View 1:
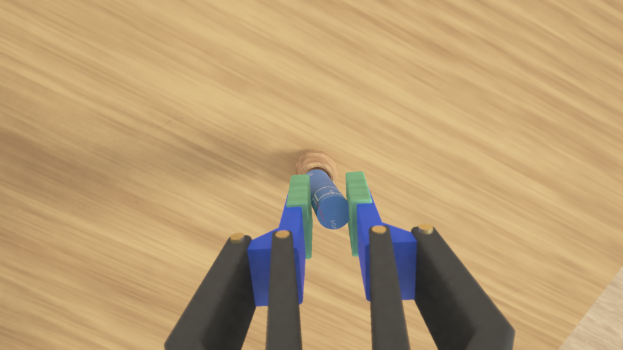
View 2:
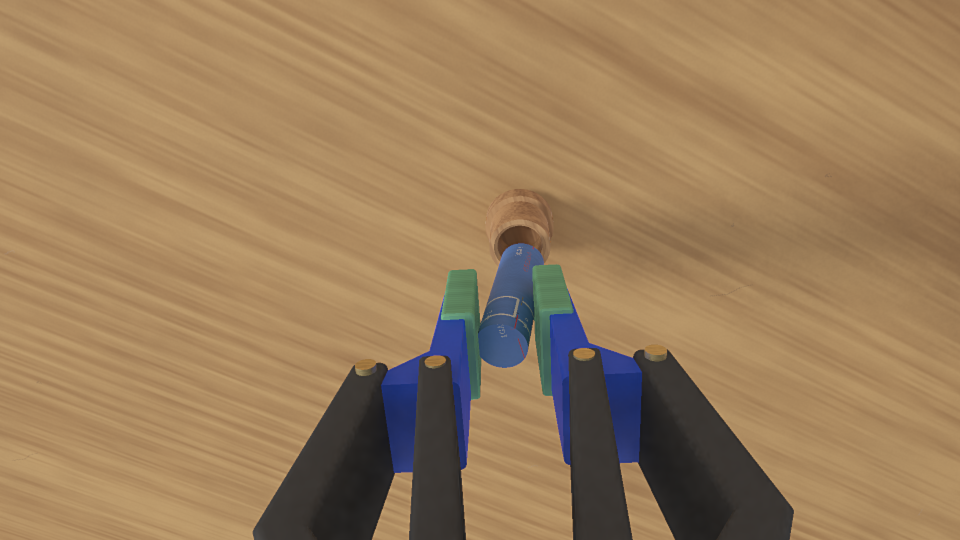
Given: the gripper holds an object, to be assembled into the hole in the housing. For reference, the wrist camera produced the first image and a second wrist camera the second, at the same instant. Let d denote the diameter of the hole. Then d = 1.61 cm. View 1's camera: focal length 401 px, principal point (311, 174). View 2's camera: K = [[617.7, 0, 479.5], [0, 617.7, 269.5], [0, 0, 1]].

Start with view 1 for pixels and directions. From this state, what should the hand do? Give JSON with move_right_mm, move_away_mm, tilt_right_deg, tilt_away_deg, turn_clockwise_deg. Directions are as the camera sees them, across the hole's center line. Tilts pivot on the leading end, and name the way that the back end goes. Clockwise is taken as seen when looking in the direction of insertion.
{"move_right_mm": 0.6, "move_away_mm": 1.6, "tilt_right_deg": -8, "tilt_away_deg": 0, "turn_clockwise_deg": 0}
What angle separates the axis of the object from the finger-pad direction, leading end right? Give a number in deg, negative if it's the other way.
-10
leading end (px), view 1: (316, 182)
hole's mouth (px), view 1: (317, 181)
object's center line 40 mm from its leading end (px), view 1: (330, 206)
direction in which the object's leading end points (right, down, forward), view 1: [-0.15, -0.24, 0.96]
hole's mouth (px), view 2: (519, 247)
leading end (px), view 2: (522, 262)
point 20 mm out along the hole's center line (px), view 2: (520, 275)
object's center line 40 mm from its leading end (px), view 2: (505, 328)
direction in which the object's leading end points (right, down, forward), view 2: [0.18, -0.49, 0.86]
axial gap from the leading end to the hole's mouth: 8.4 mm
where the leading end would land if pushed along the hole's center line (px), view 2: (522, 251)
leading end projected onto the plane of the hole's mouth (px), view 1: (315, 178)
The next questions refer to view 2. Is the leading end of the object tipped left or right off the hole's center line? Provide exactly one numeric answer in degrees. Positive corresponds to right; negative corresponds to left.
+8
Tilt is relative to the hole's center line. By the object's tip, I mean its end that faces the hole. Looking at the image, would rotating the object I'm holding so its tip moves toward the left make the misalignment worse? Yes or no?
No
